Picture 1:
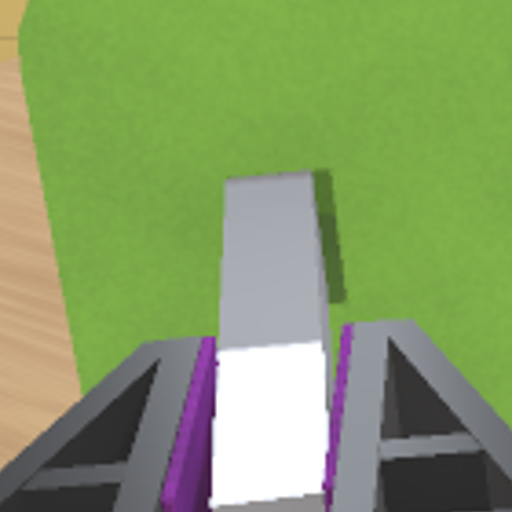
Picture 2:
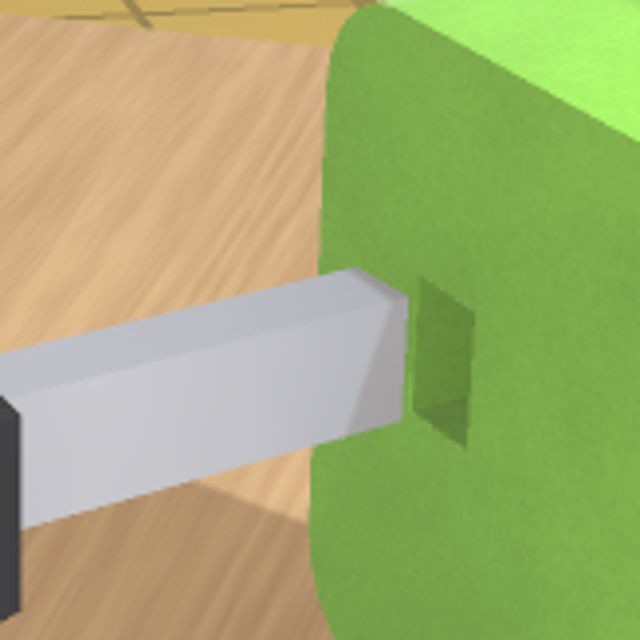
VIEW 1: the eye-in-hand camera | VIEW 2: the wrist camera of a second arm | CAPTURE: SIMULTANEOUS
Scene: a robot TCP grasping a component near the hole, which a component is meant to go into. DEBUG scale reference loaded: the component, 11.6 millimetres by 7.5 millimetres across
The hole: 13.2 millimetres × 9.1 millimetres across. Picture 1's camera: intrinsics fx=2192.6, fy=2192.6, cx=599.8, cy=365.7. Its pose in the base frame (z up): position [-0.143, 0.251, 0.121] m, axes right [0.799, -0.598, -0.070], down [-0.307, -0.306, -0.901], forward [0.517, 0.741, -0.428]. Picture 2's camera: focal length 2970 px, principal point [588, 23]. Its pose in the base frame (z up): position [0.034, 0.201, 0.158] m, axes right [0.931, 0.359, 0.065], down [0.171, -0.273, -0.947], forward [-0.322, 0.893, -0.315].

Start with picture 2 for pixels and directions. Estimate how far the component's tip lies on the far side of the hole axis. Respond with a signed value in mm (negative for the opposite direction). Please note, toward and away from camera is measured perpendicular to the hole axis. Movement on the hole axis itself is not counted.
-1.5

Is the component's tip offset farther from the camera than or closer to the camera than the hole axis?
Closer

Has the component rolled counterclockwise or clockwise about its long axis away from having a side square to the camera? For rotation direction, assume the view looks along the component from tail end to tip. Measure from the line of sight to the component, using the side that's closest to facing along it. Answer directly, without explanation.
Clockwise

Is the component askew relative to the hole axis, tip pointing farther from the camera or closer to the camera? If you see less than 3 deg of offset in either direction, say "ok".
Farther

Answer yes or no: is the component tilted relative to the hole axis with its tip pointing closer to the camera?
No

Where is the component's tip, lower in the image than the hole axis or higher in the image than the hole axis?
Higher

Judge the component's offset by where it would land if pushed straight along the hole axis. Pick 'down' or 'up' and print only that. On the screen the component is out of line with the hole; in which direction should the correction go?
down

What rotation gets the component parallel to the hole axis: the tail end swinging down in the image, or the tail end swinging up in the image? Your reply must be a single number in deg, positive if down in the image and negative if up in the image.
-2

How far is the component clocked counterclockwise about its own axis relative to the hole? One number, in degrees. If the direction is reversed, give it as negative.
0
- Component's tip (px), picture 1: [277, 235]
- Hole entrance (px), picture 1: [288, 241]
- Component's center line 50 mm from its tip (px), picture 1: [281, 492]
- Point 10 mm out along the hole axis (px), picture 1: [280, 284]
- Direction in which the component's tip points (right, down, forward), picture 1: [-0.14, -0.40, 0.90]
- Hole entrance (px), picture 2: [441, 363]
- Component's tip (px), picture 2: [379, 343]
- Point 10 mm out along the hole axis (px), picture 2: [343, 386]
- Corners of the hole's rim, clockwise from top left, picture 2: [417, 275], [473, 313], [465, 451], [410, 410]
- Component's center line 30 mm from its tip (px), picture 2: [76, 423]
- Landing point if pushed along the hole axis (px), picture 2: [442, 329]
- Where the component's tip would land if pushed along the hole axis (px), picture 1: [282, 209]

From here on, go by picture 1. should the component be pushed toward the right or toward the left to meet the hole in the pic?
toward the right

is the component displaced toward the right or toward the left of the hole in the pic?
toward the left
